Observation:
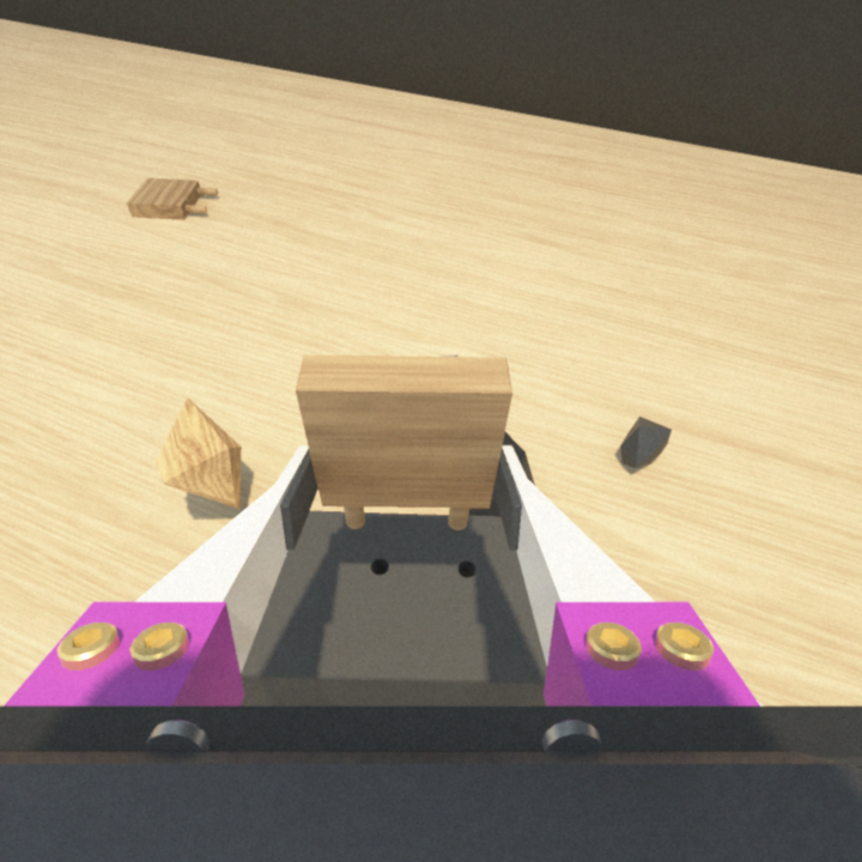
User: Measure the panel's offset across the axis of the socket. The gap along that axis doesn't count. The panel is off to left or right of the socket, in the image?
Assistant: Left
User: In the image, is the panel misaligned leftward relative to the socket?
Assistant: Yes
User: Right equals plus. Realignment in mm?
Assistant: 5.6 mm
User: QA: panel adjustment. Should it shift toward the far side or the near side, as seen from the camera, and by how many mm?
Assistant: Far side, 0.8 mm
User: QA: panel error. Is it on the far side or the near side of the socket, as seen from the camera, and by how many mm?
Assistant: Near side, 0.8 mm
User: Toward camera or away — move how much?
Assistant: 0.8 mm away from the camera.
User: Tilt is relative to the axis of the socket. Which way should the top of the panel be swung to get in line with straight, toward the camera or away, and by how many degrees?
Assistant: Toward the camera, 2°
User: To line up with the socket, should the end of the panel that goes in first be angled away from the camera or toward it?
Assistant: away
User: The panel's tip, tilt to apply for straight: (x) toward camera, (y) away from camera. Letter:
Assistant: y
